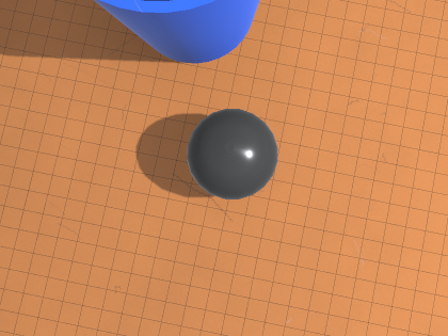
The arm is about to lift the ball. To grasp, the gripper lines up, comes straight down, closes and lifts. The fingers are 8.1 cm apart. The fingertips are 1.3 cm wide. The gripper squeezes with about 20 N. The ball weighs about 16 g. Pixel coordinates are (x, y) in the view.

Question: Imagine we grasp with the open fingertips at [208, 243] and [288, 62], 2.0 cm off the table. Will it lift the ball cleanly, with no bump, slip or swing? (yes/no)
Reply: yes
